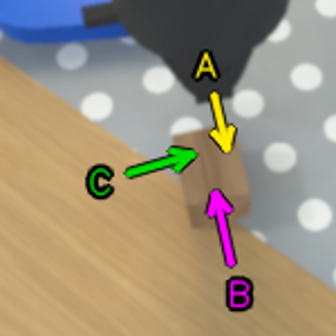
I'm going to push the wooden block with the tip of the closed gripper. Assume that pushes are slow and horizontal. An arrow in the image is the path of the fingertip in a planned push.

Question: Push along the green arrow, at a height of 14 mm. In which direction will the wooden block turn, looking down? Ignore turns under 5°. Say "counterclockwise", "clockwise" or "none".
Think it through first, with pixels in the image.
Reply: The push goes from (129, 173) to (191, 154).
In the image, it goes mostly right.
The center of mass is at (212, 176).
The push's line passes above the center of mass.
Pushing right, above the center of mass, turns it clockwise.
Answer: clockwise
